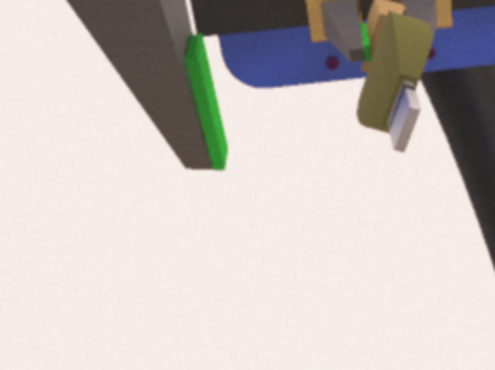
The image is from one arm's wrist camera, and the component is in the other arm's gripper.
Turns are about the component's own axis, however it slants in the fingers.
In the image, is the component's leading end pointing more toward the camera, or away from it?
toward
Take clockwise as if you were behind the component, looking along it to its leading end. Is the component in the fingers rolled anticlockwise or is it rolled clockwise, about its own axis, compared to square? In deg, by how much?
anticlockwise, 23.7 degrees
